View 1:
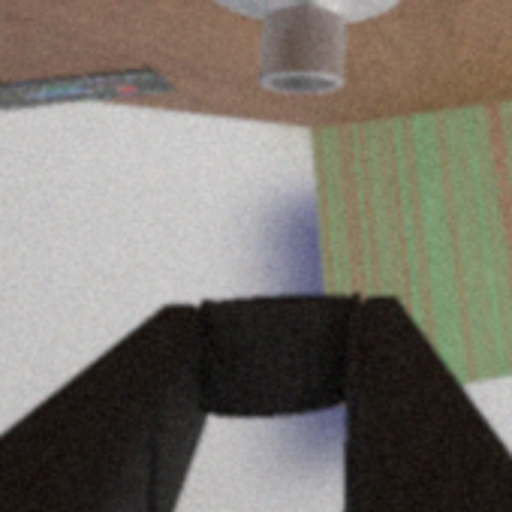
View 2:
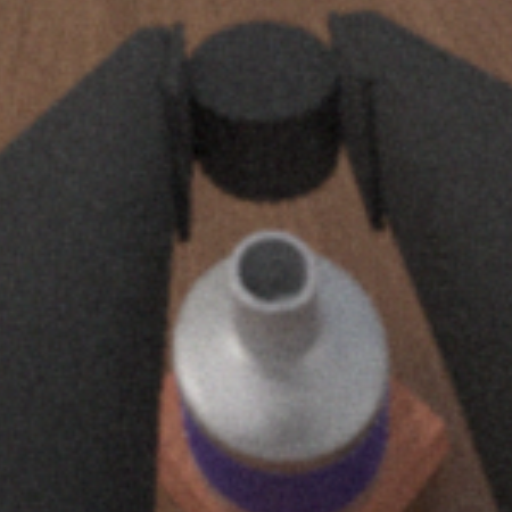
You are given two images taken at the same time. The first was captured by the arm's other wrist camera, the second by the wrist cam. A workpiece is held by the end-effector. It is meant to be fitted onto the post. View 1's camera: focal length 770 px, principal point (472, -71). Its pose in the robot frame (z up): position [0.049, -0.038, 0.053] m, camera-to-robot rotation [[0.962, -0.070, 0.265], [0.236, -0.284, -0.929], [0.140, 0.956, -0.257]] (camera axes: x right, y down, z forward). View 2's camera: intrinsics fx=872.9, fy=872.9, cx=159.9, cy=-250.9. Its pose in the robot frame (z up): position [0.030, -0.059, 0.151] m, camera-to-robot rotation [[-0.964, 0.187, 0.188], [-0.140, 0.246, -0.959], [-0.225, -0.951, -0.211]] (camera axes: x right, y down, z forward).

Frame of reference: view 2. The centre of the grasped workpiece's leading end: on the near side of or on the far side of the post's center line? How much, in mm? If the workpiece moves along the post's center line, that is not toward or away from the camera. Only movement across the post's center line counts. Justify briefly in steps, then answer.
View 2: leading end at (266, 145), post at (272, 269)
View 1: leading end at (281, 298), post at (301, 84)
Let g be the gap along the axis, d the offset away from view 2's camera, and s the offset to the right in view 2
s ≈ 0.6 mm
In view 2 it looks 14.5 mm out along the axis: 0.61 g + 0.79 d = 14.5
In view 1 it looks 30.2 mm out along the axis: 0.97 g + 0.23 d + 0.01 s = 30.2
Solving: g = 32.8 mm, d = -7.0 mm
So: 7.0 mm to the near side
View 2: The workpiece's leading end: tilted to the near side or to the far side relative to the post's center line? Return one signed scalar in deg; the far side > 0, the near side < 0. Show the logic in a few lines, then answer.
Leading end at (266, 145)
10 mm back along its center line: (262, 84)
If it were straight, that would be at (262, 87)
The difference has a component of 3.1 px to the far side
At about 5.51 px/mm, that's 3.1 / 5.51 = 0.6 mm
Its back end leans asin(0.6 / 10) = 3° that way, so its leading end points to the near side
So: -3
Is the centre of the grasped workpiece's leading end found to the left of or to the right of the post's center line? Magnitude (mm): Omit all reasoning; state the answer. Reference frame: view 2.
0.6 mm right
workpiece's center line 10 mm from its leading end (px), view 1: (276, 378)
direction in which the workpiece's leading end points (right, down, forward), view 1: [-0.02, -0.93, 0.37]
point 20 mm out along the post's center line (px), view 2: (265, 174)
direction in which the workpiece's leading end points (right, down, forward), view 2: [0.10, 0.94, 0.31]
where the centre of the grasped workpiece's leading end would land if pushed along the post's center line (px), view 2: (279, 310)
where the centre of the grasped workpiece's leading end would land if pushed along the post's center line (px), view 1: (295, 74)
